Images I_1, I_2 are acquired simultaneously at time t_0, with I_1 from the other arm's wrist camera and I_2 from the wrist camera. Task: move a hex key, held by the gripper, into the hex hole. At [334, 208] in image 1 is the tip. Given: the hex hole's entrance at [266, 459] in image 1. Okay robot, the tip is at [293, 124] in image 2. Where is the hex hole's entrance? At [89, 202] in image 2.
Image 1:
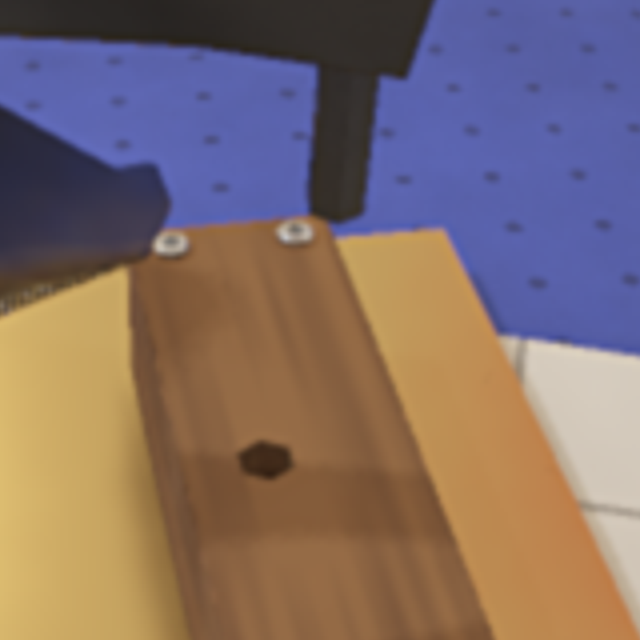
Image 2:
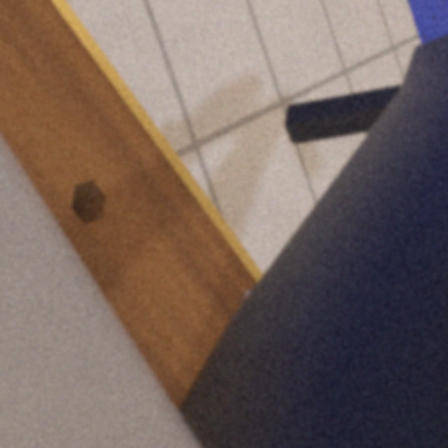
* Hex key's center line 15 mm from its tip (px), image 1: [346, 87]
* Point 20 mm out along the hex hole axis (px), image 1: [270, 321]
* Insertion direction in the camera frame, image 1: [-0.04, 0.71, 0.70]
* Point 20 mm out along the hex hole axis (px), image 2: [197, 173]
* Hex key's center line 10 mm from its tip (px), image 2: [356, 113]
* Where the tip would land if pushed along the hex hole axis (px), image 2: [110, 175]
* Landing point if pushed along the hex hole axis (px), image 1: [319, 454]
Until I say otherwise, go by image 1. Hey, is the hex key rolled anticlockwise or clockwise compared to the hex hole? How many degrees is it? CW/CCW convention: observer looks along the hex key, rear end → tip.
Clockwise, 8 degrees
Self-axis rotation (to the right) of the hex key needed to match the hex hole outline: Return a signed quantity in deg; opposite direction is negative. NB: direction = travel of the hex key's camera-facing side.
8
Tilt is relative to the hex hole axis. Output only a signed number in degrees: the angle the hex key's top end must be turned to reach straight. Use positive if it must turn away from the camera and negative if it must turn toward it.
5
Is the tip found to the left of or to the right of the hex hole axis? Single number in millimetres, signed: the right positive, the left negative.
6.1
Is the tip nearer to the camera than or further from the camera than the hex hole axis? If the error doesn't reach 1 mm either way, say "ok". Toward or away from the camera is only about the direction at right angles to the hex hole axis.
Further
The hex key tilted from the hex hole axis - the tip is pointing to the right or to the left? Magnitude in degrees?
Left, 1 degree
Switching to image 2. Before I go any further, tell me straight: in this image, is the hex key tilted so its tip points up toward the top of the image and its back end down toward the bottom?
Yes
